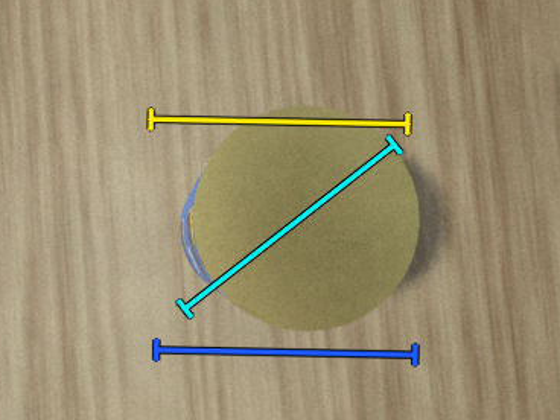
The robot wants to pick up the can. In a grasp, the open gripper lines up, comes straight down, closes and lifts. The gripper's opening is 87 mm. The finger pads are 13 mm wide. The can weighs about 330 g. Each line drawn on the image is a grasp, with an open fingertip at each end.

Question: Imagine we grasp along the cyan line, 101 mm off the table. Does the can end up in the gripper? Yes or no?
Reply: Yes
